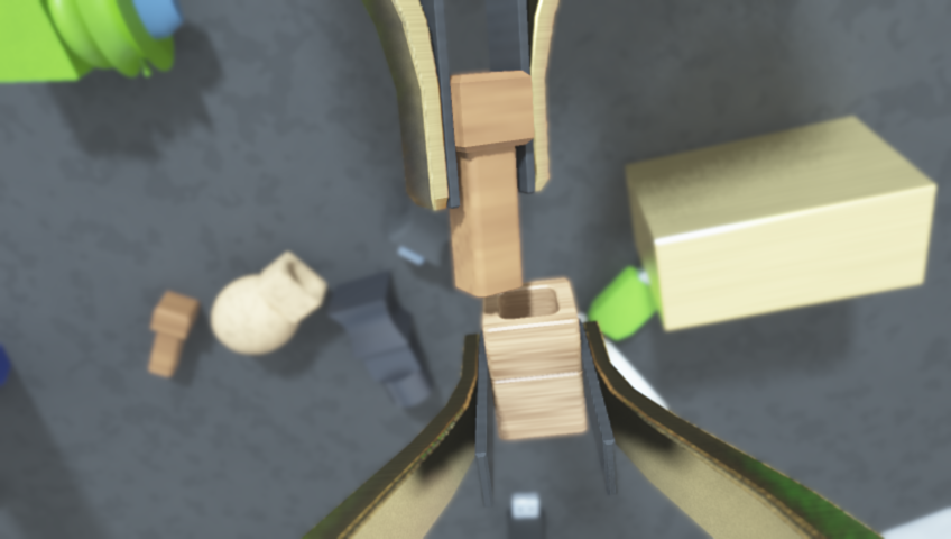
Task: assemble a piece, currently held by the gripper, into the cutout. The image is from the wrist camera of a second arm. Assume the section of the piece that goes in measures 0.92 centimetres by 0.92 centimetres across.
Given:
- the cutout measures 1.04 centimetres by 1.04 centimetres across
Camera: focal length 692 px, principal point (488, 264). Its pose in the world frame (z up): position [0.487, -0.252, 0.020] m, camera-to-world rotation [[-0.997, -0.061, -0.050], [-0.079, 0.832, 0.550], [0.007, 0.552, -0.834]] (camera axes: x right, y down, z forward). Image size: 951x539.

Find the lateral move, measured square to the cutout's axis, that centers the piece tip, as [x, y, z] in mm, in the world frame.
[-6.2, -0.9, -2.9]

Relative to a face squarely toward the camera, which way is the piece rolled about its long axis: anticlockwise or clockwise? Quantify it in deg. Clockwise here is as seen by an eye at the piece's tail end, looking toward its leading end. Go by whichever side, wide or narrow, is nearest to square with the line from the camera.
Anticlockwise, 31°

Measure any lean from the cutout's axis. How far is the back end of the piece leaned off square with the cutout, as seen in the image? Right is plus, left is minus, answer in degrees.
3°

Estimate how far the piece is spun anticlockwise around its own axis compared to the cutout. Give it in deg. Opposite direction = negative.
33

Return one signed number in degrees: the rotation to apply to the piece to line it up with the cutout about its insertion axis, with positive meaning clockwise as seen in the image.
33

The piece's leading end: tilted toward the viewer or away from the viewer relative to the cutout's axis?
Toward

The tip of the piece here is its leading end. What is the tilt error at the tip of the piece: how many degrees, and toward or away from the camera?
9° toward the camera

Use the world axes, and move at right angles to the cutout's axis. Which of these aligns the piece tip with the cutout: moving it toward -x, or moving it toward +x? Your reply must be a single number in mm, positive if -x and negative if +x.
6.2

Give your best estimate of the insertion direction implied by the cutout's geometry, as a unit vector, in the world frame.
[-0.20, 0.97, 0.14]

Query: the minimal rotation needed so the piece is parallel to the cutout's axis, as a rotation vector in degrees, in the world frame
[-9, -2, 3]

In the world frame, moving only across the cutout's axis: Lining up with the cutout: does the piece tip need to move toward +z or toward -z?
-z

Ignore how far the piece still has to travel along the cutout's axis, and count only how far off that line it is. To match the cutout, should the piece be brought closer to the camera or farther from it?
Farther

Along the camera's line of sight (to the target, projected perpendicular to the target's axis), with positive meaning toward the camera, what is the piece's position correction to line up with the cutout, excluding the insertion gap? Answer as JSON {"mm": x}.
{"mm": -2.6}
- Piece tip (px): (488, 286)
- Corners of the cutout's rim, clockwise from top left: (498, 291), (554, 285), (560, 313), (499, 320)
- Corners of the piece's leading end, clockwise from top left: (452, 286), (496, 275), (526, 287), (480, 299)
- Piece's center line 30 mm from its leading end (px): (476, 106)
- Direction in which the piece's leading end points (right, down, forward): [0.07, 0.96, 0.28]

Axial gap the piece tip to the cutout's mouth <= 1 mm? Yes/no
No
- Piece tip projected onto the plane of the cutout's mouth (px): (492, 313)
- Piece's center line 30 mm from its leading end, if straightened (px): (464, 111)
